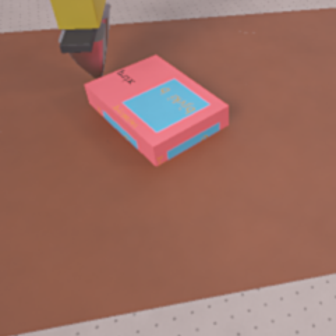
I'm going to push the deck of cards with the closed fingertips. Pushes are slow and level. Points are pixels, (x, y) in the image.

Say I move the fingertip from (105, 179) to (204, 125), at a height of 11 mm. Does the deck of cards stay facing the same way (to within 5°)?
No
